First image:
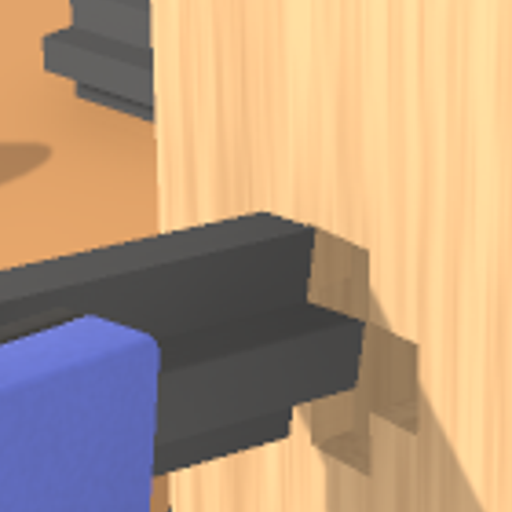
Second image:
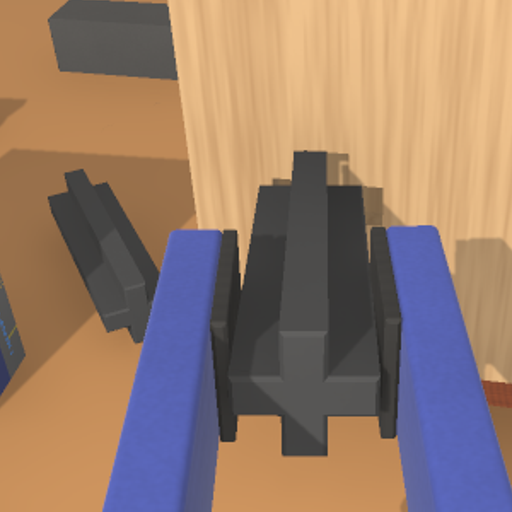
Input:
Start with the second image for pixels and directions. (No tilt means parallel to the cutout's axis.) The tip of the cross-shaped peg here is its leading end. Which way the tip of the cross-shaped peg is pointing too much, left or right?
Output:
It points too much to the left.

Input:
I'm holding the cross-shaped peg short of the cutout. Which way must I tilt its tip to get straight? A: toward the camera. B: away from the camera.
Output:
A

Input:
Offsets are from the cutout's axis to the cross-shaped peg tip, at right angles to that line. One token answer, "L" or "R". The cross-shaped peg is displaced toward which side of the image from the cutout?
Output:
L

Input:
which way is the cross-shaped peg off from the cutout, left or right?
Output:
left

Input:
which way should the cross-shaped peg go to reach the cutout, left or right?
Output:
right

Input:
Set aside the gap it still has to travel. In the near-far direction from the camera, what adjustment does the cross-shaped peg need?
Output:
Move it farther from the camera.
